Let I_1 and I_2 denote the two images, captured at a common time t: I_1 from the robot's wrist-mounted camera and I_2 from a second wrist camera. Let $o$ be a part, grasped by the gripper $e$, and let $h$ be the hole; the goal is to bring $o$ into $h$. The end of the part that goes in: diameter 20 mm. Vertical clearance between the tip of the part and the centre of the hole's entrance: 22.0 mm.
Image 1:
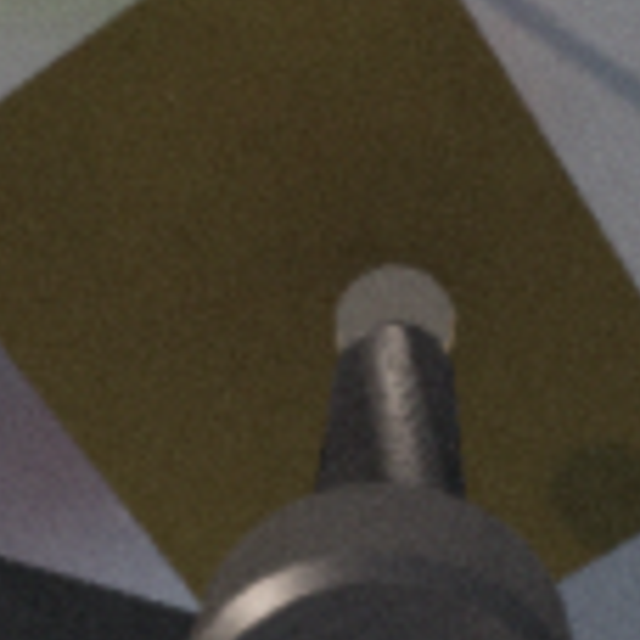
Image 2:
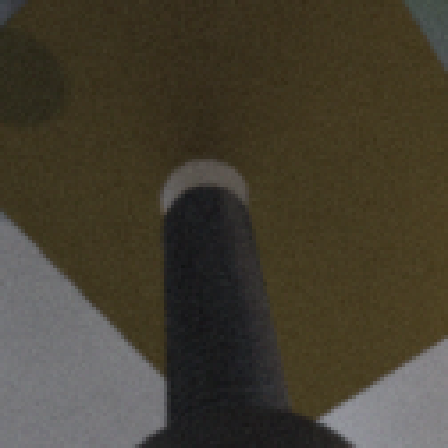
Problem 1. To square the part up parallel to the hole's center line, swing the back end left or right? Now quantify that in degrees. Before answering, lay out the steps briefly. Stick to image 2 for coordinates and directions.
Tip at [206, 226]
50 mm back along its center line: [219, 334]
If it were straight, that would be at [213, 334]
The difference has a component of 5.8 px right
At about 5.6 px/mm, that's 5.8 / 5.6 = 1.0 mm
Its back end leans asin(1.0 / 50) = 1° that way, so its tip points left
=> Left, 1 degree

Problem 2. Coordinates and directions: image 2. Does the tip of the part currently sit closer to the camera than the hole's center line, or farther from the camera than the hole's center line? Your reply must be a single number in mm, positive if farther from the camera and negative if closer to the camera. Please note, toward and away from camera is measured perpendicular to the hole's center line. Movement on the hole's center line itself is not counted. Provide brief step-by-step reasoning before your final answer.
Image 2: tip at [206, 226], hole at [205, 203]
Image 1: tip at [395, 377], hole at [395, 325]
Let g be the gap along the axis, d the offset away from image 2's camera, and s the offset to the right in image 2
s ≈ 0.1 mm
In image 2 it looks 4.9 mm out along the axis: 0.36 g + 0.93 d = 4.9
In image 1 it looks 8.4 mm out along the axis: 0.24 g - 0.97 d - 0.07 s = 8.4
Solving: g = 22.0 mm, d = -3.2 mm
=> -3.2

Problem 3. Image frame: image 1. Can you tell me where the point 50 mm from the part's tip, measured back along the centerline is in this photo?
[390, 479]

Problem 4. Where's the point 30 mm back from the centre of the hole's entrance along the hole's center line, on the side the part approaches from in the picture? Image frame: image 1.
[396, 371]

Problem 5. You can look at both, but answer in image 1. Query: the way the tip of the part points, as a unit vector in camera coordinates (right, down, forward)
[0.02, -0.35, 0.94]

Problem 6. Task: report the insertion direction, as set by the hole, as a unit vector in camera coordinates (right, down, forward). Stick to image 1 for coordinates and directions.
[0.00, -0.35, 0.94]

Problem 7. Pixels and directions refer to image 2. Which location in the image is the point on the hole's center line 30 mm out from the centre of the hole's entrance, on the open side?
[207, 254]

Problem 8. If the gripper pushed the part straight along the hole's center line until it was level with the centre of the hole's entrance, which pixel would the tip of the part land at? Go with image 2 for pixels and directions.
[204, 190]

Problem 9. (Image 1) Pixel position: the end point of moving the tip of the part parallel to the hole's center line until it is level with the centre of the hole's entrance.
[393, 343]
